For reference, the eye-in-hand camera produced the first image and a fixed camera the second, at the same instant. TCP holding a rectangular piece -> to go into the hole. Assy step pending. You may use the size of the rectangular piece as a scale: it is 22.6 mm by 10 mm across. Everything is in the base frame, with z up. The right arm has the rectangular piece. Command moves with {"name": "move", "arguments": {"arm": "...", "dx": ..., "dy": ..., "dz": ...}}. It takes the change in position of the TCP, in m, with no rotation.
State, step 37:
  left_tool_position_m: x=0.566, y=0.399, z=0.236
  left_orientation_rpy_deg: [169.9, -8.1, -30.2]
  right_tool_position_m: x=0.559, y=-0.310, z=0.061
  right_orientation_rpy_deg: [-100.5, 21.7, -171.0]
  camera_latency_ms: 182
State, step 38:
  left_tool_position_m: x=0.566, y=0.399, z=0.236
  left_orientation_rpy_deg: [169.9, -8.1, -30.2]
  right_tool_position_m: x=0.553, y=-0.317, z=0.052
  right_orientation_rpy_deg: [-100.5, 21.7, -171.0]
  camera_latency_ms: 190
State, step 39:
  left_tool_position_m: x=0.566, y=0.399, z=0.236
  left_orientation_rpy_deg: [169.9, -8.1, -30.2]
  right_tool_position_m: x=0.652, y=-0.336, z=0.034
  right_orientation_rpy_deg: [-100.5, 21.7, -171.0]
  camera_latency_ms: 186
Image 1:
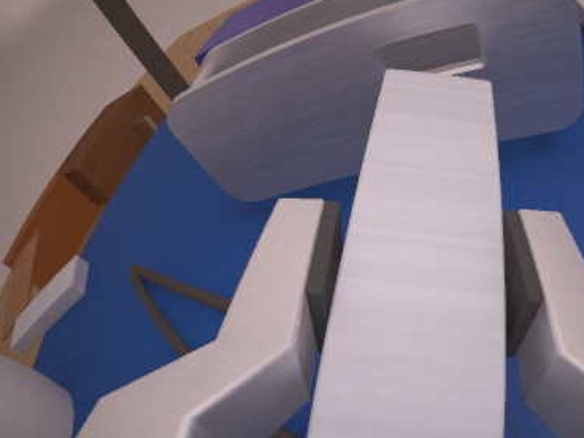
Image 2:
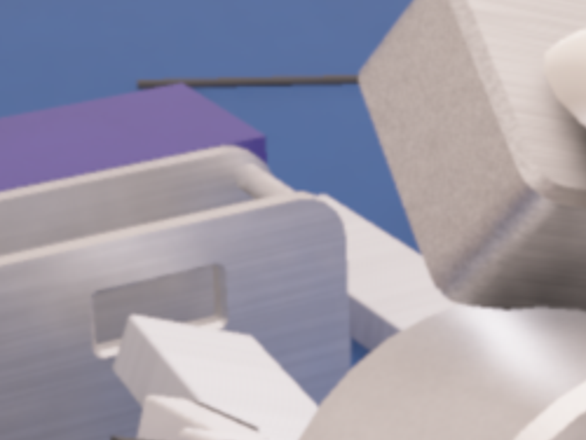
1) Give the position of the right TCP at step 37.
x=0.559, y=-0.310, z=0.061
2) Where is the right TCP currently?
x=0.652, y=-0.336, z=0.034
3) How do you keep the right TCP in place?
{"name": "move", "arguments": {"arm": "right", "dx": 0.000, "dy": 0.000, "dz": 0.000}}
